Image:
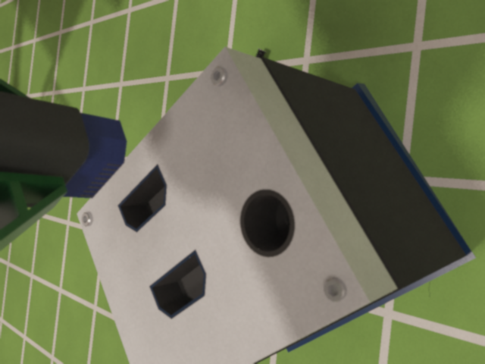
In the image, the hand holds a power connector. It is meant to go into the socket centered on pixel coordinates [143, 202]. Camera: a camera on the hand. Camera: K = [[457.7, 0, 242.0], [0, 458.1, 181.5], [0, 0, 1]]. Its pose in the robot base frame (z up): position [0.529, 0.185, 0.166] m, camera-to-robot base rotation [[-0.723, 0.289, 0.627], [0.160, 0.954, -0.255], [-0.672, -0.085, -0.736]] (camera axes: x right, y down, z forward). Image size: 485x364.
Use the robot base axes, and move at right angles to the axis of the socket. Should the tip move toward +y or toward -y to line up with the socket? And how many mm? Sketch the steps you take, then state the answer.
Move toward the bottom of the picture ≈ 10.2 mm, along [0.28, 0.96, -0.09]
Move further from the camera ≈ 18.3 mm, along [0.96, -0.27, 0.06]
y: 10.2 × 0.96 + 18.3 × -0.27 = 4.9 mm
Answer: +y, 4.9 mm
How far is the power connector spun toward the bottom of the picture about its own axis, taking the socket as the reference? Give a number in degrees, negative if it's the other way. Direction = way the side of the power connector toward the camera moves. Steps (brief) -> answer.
Across its tip, its midline runs from (98, 147) to (108, 181)
Matched to the socket, that would run from (98, 147) to (108, 181)
So it's rolled about 0°
Answer: 0
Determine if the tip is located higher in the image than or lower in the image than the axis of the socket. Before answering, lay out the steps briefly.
Tip at (103, 164), socket at (143, 202)
Gap along the axis ≈ 26.4 mm
Pushed straight in, it lands at (184, 166)
Its miss has a component of 34.7 px toward the top of the picture
Scale that way ≈ 3.41 px/mm
Offset = 34.7 / 3.41 = 10.2 mm
Answer: higher
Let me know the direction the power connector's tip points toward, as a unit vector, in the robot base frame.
[0.01, -0.01, -1.00]
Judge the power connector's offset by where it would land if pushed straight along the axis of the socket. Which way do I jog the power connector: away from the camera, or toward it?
away
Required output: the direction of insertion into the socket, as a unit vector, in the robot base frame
[0.03, -0.10, -0.99]
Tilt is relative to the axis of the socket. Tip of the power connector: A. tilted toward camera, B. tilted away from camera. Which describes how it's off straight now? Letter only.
A
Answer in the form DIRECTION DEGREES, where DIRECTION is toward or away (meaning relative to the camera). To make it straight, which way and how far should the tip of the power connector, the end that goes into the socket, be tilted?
away 3
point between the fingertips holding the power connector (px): (44, 153)
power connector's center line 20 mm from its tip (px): (16, 154)
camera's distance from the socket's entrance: 14.3 cm
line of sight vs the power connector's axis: 59°
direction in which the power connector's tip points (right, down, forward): [0.66, 0.07, 0.74]
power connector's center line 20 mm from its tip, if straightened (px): (17, 161)
